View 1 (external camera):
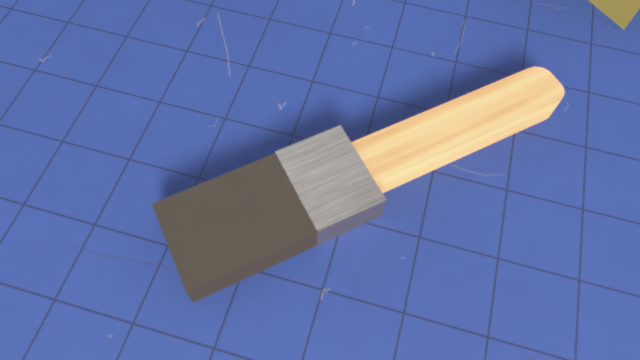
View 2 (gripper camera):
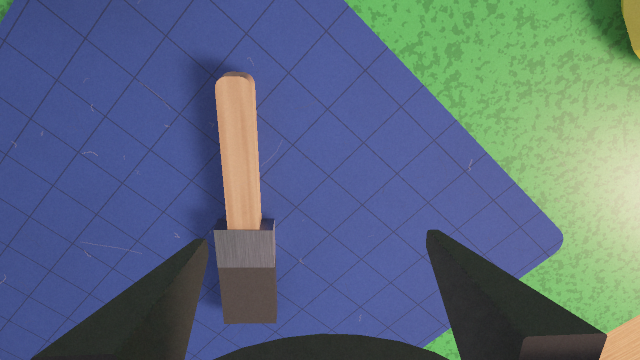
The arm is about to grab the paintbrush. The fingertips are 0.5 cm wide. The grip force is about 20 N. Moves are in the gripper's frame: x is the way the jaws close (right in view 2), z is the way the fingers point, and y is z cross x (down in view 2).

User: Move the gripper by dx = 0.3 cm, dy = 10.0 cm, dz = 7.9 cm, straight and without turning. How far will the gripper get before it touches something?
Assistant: All the way

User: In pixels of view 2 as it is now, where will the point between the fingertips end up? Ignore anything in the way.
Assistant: (324, 309)

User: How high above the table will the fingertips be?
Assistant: 2.9 cm

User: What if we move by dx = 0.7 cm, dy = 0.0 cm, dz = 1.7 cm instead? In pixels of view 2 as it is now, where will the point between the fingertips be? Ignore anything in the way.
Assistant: (337, 212)

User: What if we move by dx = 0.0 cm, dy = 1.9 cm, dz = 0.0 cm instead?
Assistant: (319, 290)
